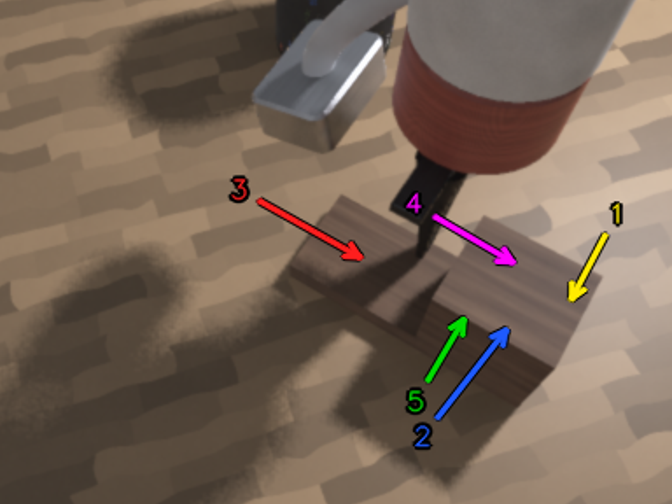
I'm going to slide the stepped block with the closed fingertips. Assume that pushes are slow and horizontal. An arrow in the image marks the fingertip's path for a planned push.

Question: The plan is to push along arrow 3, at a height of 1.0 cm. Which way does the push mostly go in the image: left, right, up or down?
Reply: right

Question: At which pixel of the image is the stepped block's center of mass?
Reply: [471, 303]

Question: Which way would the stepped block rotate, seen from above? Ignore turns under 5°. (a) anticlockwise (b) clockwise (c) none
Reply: c
